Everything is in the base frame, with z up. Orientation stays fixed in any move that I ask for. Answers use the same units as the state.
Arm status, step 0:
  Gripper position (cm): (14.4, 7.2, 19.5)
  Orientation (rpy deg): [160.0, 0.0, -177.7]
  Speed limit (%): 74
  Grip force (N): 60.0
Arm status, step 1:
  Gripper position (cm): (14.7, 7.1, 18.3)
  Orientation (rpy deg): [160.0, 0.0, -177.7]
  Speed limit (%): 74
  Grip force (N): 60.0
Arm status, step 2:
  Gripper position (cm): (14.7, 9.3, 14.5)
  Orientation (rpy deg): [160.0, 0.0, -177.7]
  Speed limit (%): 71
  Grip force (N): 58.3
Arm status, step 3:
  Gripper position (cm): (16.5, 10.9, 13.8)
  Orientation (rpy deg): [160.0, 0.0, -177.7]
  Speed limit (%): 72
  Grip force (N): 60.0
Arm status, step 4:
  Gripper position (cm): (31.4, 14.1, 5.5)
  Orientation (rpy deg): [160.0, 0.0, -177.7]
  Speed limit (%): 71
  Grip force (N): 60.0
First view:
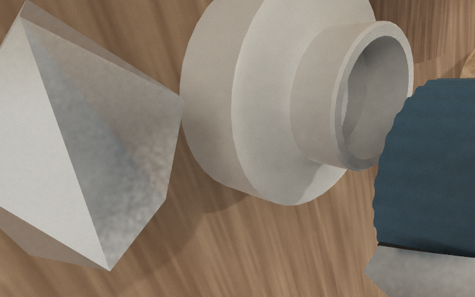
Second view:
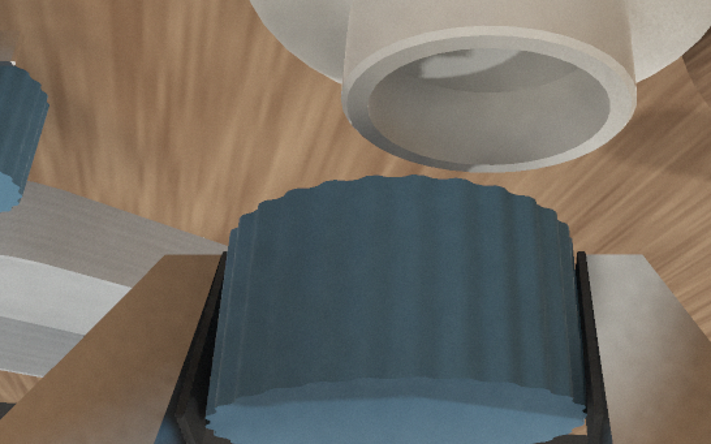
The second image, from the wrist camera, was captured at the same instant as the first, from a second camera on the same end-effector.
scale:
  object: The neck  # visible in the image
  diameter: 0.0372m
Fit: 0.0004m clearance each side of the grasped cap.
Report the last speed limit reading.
71%

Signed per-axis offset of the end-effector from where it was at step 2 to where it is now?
(16.7, 4.8, -9.0)

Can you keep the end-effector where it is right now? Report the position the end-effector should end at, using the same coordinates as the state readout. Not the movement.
(31.4, 14.1, 5.5)
